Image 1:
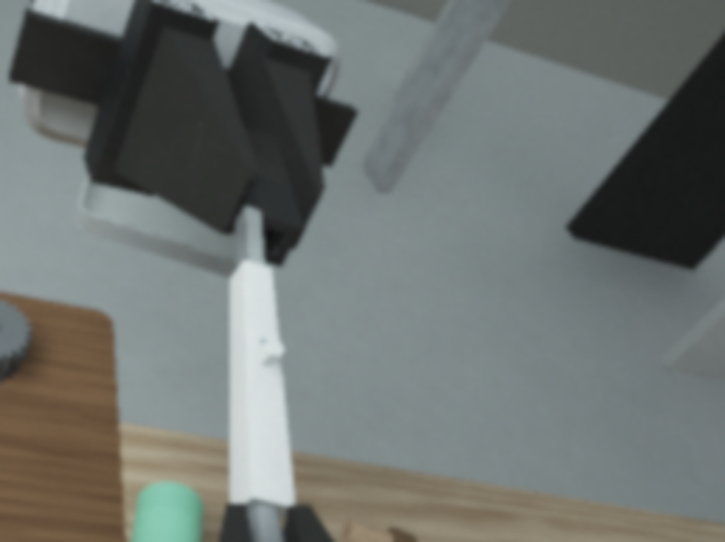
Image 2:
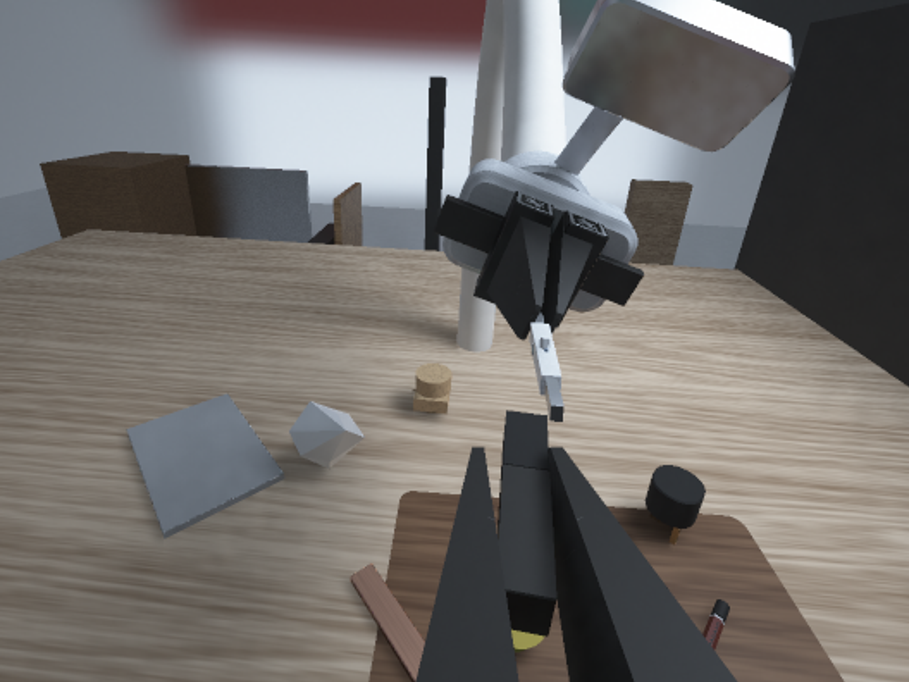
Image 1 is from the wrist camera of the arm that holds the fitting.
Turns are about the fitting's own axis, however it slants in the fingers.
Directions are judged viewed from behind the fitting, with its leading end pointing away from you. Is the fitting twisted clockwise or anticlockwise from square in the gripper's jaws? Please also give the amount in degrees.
Clockwise, 20°

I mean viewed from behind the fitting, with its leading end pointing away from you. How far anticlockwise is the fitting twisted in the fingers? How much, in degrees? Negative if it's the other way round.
-20

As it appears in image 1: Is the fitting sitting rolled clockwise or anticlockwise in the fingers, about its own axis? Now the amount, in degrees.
Clockwise, 20°

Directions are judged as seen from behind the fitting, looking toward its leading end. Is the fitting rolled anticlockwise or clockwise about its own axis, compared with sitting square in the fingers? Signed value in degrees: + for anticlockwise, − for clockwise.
-20
